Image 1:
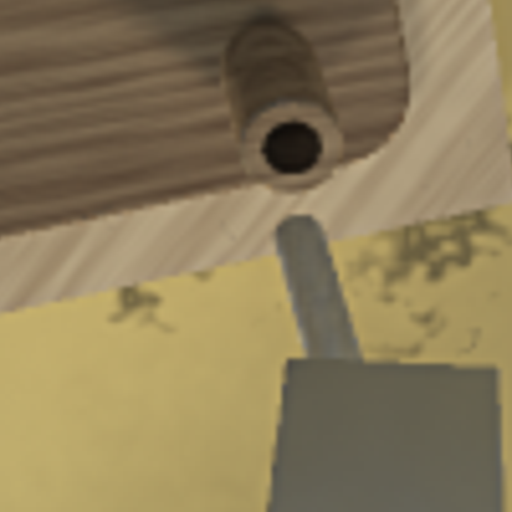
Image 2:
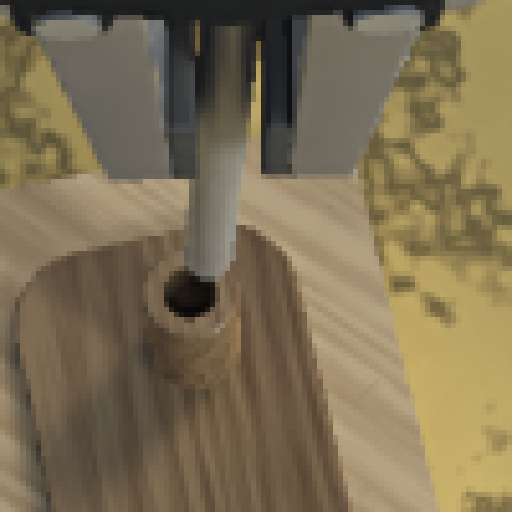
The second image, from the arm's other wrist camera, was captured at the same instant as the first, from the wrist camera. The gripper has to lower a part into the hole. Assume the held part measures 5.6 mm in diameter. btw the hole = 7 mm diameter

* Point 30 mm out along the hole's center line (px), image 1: (331, 281)

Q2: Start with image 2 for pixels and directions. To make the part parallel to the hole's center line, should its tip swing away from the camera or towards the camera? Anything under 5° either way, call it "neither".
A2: neither

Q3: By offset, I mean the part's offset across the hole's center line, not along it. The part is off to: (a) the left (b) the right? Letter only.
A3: b

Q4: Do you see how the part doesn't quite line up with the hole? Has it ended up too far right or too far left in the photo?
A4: It's ended up too far right.
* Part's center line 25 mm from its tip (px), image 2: (217, 166)
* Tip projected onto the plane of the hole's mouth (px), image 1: (280, 169)
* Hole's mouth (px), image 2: (190, 292)
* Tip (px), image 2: (208, 257)
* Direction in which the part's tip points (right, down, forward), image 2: [-0.05, 0.19, 0.98]
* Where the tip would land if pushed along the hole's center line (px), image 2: (211, 302)
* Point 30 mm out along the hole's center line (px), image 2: (180, 198)
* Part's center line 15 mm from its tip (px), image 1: (321, 314)
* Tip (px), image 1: (298, 235)
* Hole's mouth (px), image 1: (292, 148)

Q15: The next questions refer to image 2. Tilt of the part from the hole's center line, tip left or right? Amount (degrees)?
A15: 4° left

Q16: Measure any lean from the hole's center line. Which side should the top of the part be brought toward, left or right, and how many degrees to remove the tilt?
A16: Left, 4°
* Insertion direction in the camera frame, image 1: [-0.28, -0.58, 0.77]
